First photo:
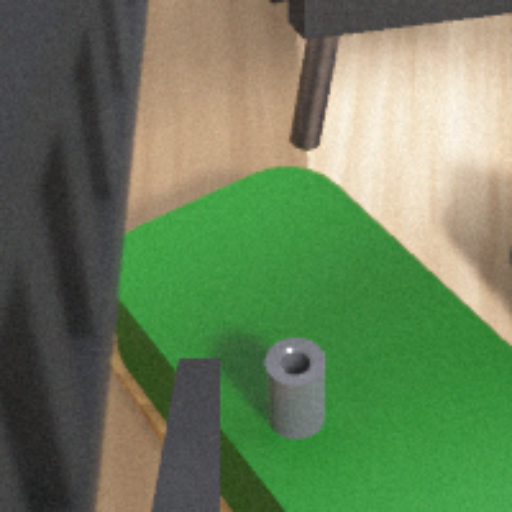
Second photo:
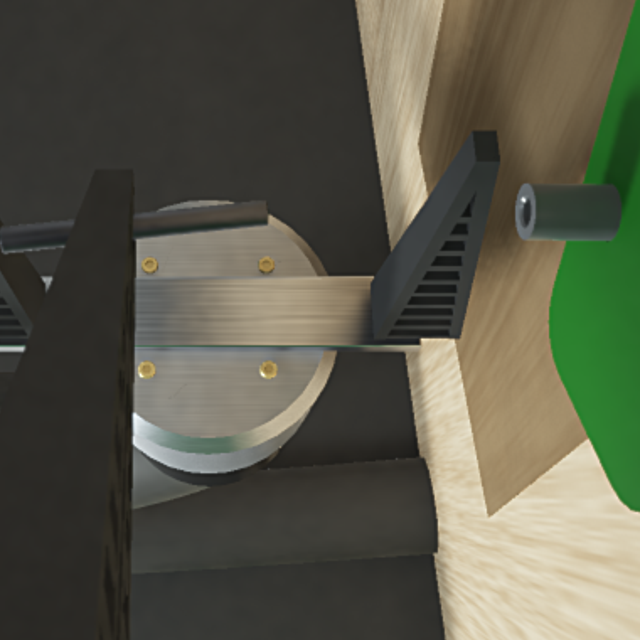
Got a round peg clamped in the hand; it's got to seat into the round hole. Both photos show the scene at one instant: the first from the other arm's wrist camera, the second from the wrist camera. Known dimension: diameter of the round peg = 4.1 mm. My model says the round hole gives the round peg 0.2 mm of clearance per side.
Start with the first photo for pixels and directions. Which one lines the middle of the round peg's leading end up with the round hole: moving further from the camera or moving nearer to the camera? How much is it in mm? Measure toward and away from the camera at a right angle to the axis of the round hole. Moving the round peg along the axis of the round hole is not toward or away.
2.0 mm nearer
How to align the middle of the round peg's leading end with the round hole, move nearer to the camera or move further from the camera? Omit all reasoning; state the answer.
nearer
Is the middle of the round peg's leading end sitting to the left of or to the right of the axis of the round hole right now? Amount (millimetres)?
1.7 mm right
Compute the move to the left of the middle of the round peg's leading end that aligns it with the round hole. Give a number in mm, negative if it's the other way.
1.7
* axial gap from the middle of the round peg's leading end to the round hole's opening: 41.6 mm
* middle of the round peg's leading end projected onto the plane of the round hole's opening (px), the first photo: (306, 350)
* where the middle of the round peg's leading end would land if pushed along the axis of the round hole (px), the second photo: (530, 216)
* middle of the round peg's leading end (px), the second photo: (266, 212)
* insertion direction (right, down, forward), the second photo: [1.00, 0.01, 0.00]
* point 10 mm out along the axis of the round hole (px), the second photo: (462, 210)
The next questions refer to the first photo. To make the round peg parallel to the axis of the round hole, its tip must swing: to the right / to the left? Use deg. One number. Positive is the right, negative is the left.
9
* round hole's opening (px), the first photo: (295, 361)
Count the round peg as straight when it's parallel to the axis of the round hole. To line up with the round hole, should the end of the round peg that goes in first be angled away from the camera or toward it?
away
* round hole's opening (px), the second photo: (525, 211)
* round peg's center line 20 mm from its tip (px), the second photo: (140, 226)
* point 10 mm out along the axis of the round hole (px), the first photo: (294, 317)
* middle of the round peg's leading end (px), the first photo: (304, 141)
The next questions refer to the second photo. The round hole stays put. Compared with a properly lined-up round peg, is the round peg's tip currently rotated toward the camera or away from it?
The tip is rotated 6° away from the camera.
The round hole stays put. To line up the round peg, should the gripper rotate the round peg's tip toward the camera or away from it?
Rotate the tip 6° toward the camera.
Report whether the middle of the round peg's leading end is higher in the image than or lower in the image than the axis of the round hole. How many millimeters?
0.7 mm lower
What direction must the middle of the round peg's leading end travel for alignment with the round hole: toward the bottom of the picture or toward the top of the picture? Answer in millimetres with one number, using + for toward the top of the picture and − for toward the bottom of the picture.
0.7
